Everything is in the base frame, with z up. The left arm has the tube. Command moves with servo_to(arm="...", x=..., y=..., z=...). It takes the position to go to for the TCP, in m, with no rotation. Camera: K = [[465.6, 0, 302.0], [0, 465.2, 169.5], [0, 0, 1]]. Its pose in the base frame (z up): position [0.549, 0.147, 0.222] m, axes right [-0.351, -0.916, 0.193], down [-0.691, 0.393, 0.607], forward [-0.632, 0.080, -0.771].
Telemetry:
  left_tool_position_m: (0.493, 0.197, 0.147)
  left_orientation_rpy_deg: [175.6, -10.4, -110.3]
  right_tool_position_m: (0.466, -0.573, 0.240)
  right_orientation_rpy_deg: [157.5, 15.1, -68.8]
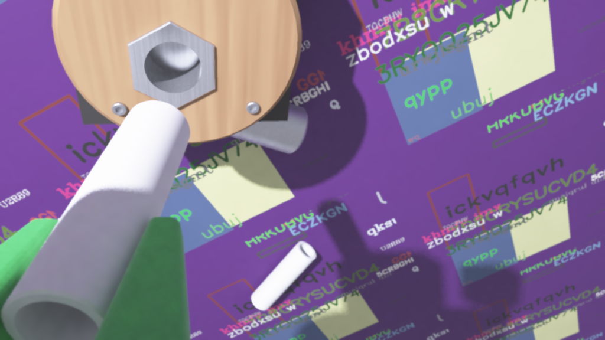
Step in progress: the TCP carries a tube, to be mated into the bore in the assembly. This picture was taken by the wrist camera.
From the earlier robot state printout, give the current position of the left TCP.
(0.493, 0.197, 0.147)
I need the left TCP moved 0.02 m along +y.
servo_to(arm="left", x=0.493, y=0.217, z=0.147)
